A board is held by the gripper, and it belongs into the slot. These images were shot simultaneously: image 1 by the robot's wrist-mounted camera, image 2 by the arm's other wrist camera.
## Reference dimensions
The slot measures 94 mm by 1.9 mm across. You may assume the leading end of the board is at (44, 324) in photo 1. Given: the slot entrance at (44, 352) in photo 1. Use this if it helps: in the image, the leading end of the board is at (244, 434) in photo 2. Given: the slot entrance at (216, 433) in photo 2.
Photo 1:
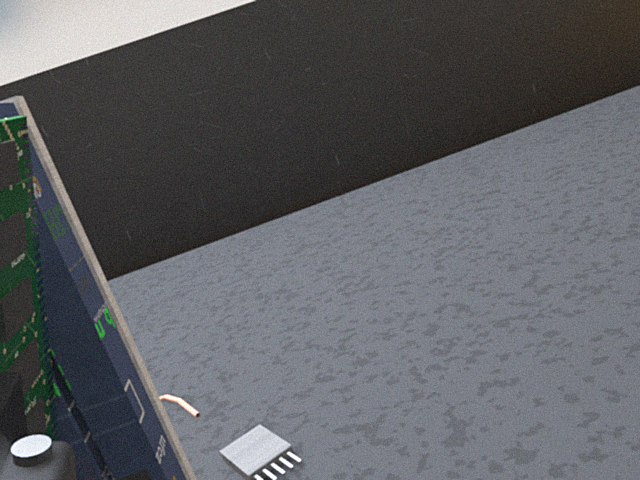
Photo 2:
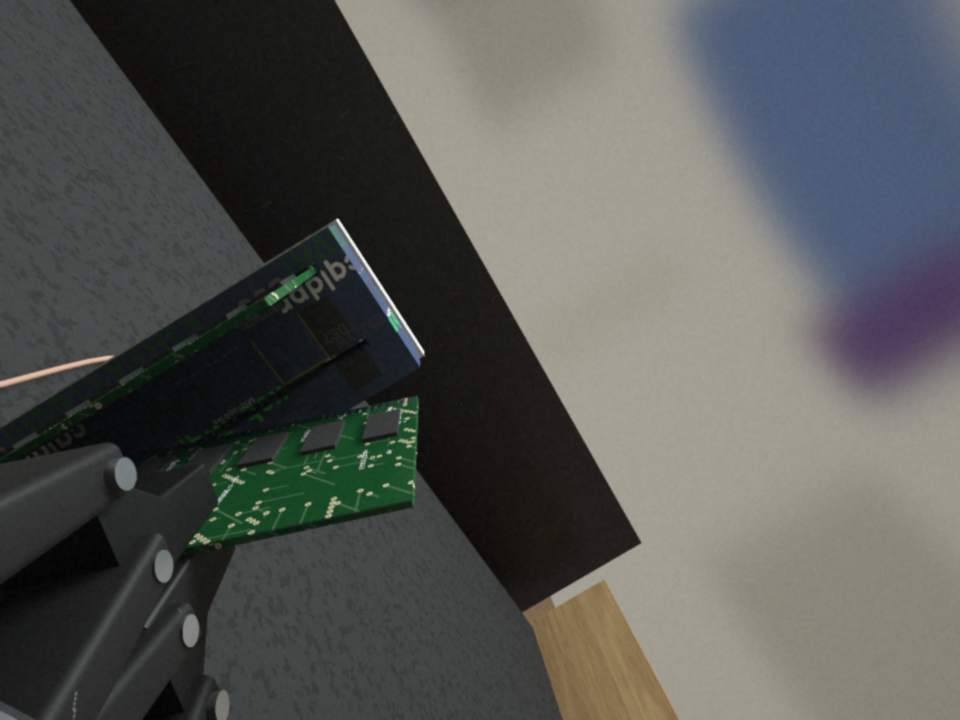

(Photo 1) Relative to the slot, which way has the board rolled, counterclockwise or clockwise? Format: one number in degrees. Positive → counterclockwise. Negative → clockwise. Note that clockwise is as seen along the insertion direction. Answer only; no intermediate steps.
-20

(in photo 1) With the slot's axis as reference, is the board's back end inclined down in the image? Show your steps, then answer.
Leading end at (44, 324)
20 mm back along its center line: (10, 364)
If it were straight, that would be at (11, 361)
The difference has a component of 3.1 px down in the image
At about 4.72 px/mm, that's 3.1 / 4.72 = 0.7 mm
Its back end leans asin(0.7 / 20) = 2° that way, so its leading end points up in the image
Answer: Yes

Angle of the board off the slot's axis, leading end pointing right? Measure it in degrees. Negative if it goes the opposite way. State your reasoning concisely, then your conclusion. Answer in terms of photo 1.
Leading end at (44, 324)
20 mm back along its center line: (10, 364)
If it were straight, that would be at (11, 361)
The difference has a component of 1.4 px left
At about 5.31 px/mm, that's 1.4 / 5.31 = 0.3 mm
Its back end leans asin(0.3 / 20) = 1° that way, so its leading end points right
Answer: 1

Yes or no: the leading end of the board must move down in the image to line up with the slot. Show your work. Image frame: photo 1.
Leading end at (44, 324), slot at (44, 352)
Gap along the axis ≈ 1.7 mm
Pushed straight in, it lands at (46, 321)
Its miss has a component of 30.7 px up in the image
Scale that way ≈ 4.04 px/mm
Offset = 30.7 / 4.04 = 7.6 mm
Answer: Yes
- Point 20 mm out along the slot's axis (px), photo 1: (12, 392)
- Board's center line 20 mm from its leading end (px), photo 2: (215, 469)
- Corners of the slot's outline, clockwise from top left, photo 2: (73, 516), (357, 344), (361, 350), (78, 521)
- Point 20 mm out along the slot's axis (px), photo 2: (186, 468)
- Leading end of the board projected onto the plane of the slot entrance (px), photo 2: (246, 431)
